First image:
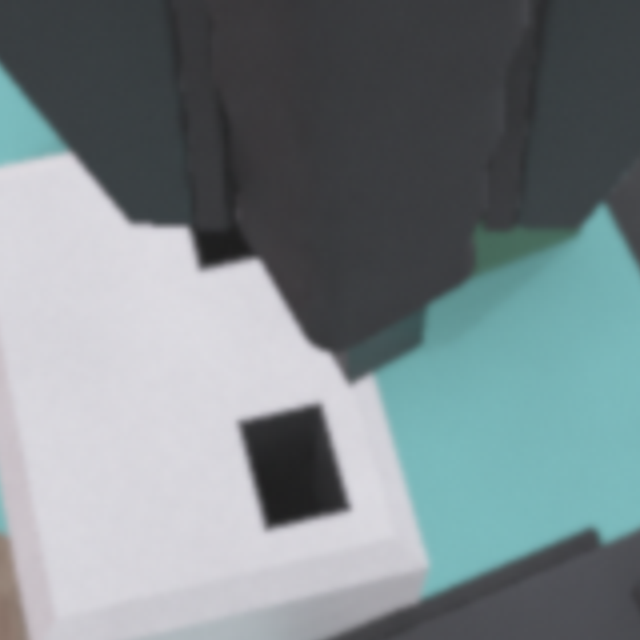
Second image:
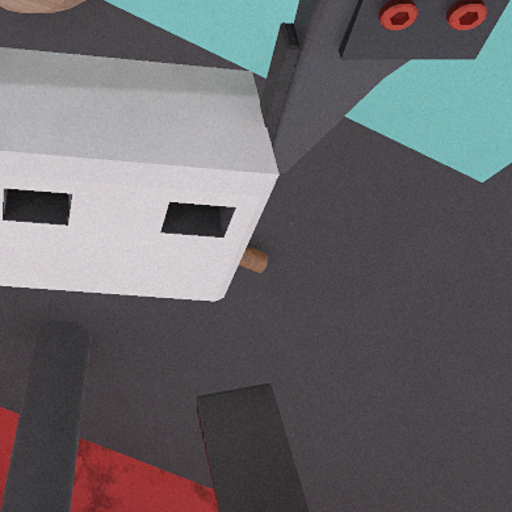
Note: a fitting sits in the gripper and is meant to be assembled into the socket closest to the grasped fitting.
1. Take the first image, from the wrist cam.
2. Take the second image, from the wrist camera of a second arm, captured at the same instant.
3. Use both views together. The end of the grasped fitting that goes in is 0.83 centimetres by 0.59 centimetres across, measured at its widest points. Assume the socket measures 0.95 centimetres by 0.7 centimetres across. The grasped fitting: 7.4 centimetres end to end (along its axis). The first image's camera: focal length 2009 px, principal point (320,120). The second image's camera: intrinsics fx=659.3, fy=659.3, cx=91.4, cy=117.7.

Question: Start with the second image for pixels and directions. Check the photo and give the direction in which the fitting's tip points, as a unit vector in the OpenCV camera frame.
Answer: [-0.13, -0.75, 0.65]

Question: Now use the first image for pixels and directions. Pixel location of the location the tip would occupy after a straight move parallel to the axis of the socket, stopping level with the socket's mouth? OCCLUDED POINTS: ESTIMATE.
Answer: (336,459)

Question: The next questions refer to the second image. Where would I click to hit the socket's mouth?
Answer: (197,220)

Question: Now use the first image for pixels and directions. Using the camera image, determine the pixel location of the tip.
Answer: (355,316)

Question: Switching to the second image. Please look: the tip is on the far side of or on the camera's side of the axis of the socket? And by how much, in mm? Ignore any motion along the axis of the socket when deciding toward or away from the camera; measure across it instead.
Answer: Camera's side, 3.3 mm

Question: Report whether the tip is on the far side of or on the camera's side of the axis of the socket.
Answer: Camera's side

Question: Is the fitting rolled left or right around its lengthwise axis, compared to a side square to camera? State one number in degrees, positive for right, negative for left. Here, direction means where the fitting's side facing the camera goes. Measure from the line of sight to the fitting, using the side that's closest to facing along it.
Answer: 5

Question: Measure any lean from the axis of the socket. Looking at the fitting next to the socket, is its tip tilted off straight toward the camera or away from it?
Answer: Its tip is tilted off toward the camera.

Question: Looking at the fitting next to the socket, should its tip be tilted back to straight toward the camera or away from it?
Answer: Its tip should be tilted back away from the camera.

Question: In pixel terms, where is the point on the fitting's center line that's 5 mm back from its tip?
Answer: (244,445)

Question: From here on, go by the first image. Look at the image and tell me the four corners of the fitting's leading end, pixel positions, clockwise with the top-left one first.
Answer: (292,288), (361,250), (419,345), (349,385)

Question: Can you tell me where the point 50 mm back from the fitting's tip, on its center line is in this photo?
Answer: (357,37)

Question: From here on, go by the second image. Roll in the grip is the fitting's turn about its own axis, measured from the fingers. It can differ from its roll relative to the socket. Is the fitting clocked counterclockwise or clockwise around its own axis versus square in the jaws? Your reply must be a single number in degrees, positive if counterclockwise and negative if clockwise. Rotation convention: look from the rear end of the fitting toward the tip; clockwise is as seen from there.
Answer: 30

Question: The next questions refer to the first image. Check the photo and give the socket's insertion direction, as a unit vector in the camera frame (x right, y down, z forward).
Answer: [-0.04, 0.50, 0.86]

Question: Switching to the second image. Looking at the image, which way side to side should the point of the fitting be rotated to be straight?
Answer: Right

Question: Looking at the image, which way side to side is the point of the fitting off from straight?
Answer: Left

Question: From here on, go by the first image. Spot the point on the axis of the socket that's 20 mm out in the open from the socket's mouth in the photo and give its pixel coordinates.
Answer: (301,368)

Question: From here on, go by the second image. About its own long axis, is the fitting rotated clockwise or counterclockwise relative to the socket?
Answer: Counterclockwise

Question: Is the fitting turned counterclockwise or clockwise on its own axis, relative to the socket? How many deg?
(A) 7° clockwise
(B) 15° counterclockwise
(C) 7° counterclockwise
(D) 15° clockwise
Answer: B

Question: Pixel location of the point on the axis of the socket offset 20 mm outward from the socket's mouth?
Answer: (214,348)

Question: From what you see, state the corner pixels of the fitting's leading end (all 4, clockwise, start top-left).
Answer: (197,396), (268,383), (266,398), (198,411)

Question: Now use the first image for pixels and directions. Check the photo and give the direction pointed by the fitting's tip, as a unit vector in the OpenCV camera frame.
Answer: [0.01, 0.35, 0.94]

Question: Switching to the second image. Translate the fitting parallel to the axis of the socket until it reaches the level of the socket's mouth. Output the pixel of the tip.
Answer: (204,205)

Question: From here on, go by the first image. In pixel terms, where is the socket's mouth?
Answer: (293,465)

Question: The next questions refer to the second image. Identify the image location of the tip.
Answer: (232,397)
